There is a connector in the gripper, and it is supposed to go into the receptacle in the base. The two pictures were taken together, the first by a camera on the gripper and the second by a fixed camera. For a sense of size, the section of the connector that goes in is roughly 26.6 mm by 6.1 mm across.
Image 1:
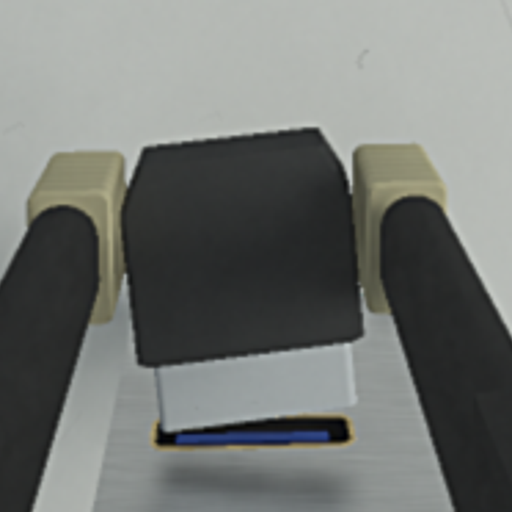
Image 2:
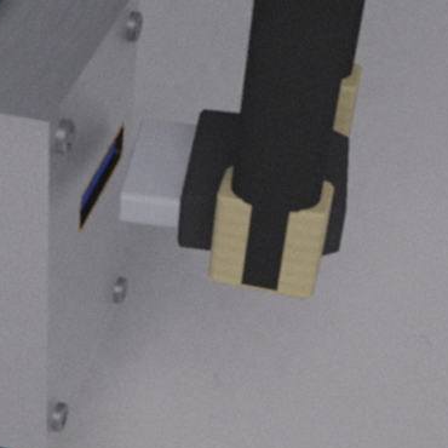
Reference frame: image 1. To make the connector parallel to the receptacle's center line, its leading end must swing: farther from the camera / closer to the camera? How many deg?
0 degrees
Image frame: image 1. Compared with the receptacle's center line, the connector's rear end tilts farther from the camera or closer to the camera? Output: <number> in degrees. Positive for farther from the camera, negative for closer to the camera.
0
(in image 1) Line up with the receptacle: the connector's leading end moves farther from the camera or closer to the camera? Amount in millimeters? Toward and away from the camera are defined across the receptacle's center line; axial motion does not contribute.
Farther, 3.1 mm
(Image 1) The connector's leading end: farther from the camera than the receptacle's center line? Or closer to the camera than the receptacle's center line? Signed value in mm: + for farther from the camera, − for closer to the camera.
-3.1
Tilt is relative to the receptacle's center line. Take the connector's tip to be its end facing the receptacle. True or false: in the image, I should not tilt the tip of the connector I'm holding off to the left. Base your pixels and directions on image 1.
False
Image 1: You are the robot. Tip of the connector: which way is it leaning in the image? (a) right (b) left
a
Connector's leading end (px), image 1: [259, 407]
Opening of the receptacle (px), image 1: [253, 431]
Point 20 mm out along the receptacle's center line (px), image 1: [255, 295]
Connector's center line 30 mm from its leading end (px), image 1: [236, 197]
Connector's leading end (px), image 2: [130, 168]
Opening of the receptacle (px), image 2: [102, 175]
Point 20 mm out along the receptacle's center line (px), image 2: [211, 196]
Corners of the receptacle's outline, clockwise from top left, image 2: [123, 123], [122, 154], [79, 232], [80, 200]
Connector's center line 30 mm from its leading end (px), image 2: [302, 188]
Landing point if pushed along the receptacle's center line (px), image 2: [101, 163]
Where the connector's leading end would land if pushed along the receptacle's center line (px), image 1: [258, 444]
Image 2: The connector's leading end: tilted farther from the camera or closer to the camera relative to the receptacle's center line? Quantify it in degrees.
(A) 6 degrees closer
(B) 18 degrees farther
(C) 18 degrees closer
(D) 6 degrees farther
A
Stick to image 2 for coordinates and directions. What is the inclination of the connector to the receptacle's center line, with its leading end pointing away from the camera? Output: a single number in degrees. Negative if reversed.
-6
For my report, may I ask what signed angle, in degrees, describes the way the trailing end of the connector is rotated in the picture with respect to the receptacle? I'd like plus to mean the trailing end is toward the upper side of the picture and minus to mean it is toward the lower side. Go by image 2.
+4°
